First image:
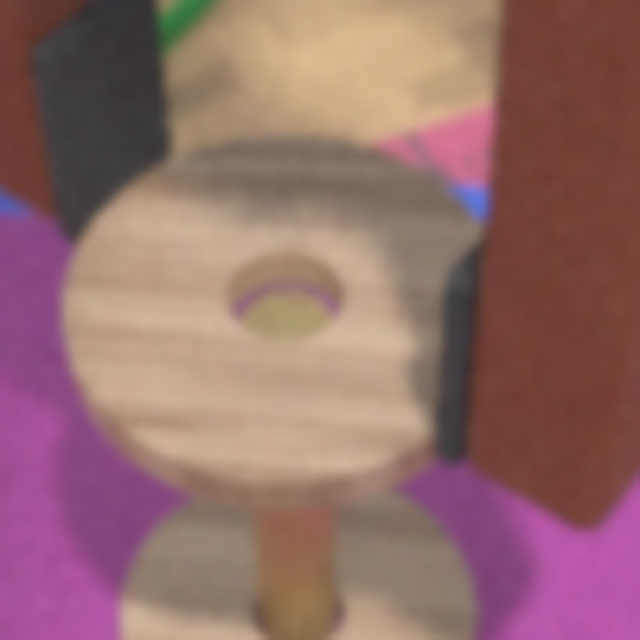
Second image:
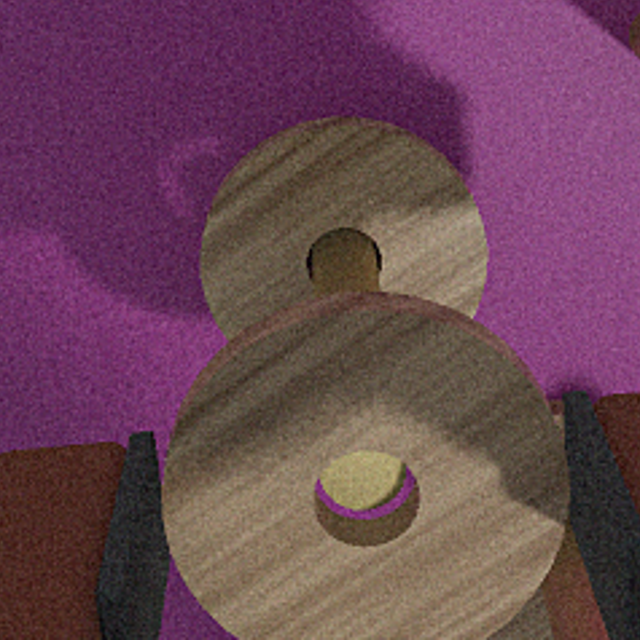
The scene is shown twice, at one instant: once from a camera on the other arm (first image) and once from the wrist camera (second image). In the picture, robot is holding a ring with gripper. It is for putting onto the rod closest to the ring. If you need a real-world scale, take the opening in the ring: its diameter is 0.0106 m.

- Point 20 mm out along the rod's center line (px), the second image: (374, 598)
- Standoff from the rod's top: 0 mm
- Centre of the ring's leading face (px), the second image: (364, 473)
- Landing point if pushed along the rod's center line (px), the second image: (364, 472)
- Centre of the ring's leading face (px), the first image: (286, 327)
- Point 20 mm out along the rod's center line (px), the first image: (280, 180)
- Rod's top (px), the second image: (363, 471)
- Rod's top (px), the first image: (286, 327)
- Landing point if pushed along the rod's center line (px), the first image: (286, 328)

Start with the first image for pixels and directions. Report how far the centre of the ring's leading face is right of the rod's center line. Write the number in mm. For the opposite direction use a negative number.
0

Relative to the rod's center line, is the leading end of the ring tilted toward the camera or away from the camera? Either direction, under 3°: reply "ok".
ok
